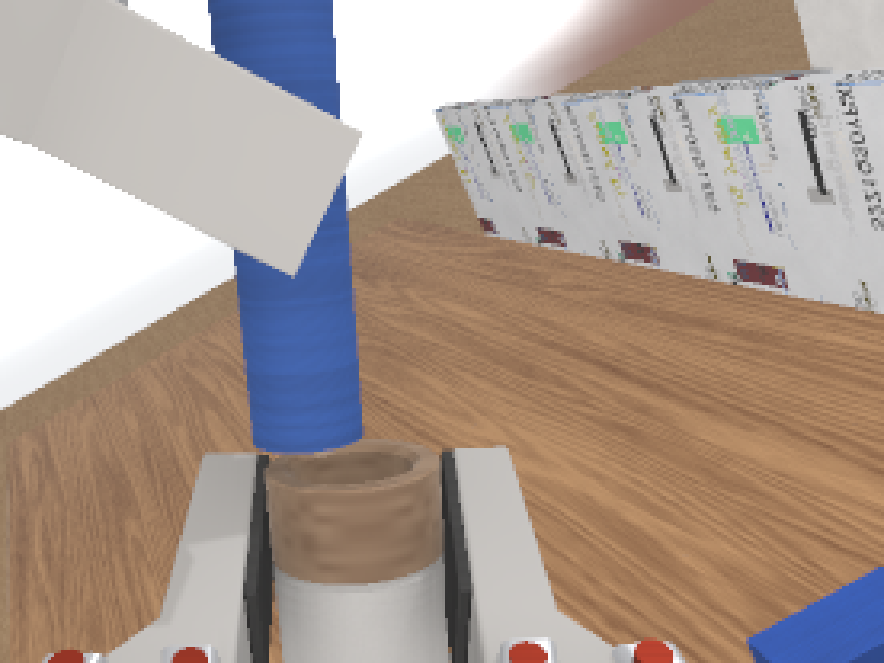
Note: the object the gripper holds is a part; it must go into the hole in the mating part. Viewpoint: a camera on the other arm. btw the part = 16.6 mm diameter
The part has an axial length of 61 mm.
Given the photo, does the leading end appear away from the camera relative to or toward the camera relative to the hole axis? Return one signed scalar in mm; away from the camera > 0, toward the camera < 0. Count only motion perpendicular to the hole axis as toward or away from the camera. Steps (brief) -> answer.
Leading end at (308,437), hole at (351,462)
Gap along the axis ≈ 5.0 mm
Pushed straight in, it lands at (310,469)
Its miss has a component of 3.4 px toward the camera
Scale that way ≈ 1.92 px/mm
Offset = 3.4 / 1.92 = 1.8 mm
Final answer: -1.8
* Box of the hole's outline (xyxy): [290, 445, 413, 482]
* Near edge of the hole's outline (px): (354,481)
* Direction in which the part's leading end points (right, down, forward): [0.07, 0.95, 0.29]
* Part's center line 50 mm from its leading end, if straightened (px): (277,84)
